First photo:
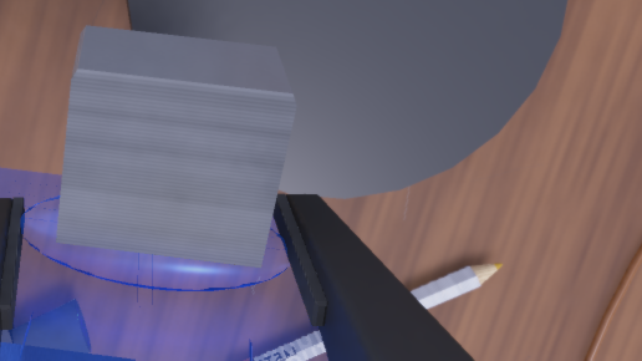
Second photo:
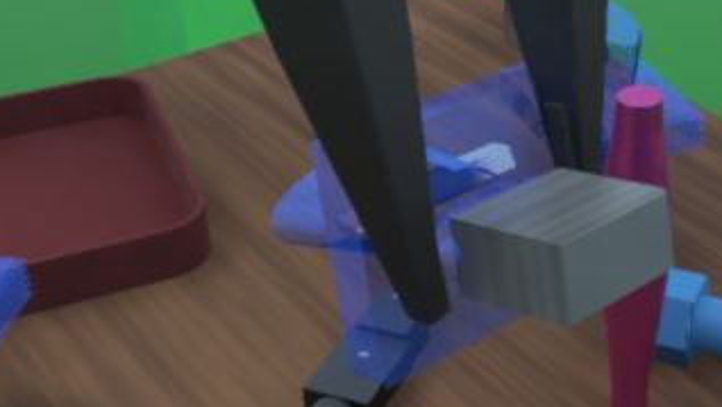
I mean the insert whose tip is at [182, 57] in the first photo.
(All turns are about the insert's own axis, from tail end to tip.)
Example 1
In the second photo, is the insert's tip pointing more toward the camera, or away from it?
Toward
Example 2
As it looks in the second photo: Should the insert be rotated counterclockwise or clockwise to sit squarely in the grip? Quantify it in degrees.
Counterclockwise, 4°
